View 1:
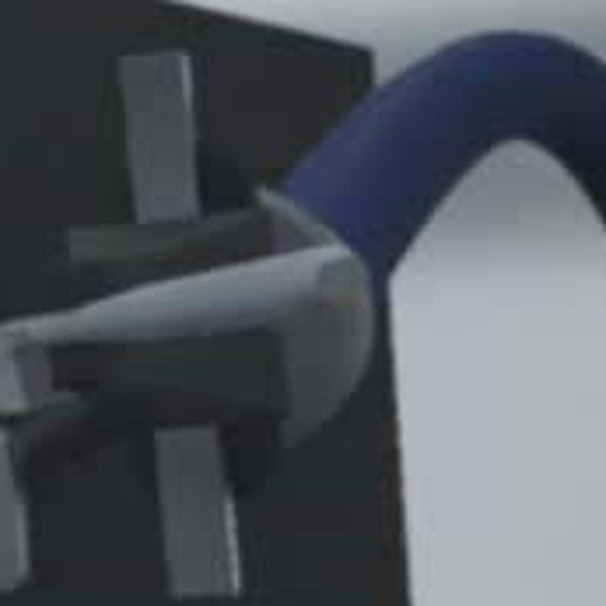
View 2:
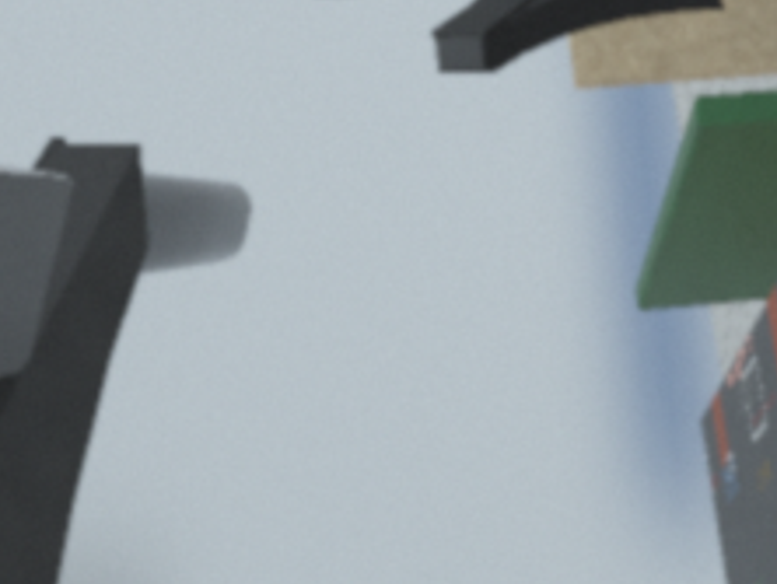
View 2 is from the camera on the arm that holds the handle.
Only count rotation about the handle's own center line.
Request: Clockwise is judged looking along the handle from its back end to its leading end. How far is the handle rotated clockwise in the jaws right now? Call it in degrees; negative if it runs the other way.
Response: 9
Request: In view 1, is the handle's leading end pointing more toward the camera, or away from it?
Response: toward
